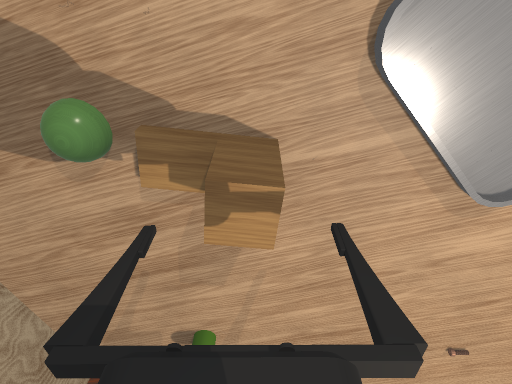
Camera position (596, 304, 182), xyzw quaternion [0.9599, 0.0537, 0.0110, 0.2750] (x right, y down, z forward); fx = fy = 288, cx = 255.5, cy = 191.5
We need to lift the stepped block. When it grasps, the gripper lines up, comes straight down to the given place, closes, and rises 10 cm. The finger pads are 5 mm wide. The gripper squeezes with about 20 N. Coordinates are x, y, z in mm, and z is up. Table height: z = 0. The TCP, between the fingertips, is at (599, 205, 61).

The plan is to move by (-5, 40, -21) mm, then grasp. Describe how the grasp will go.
The fingers miss it, and close on air.

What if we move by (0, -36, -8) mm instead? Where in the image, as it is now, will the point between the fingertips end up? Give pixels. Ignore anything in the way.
(238, 263)

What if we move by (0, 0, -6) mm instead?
(243, 220)

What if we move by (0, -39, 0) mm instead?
(237, 277)

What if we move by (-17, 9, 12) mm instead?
(207, 224)

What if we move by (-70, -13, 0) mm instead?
(115, 234)

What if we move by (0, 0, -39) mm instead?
(245, 189)

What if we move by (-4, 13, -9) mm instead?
(239, 196)
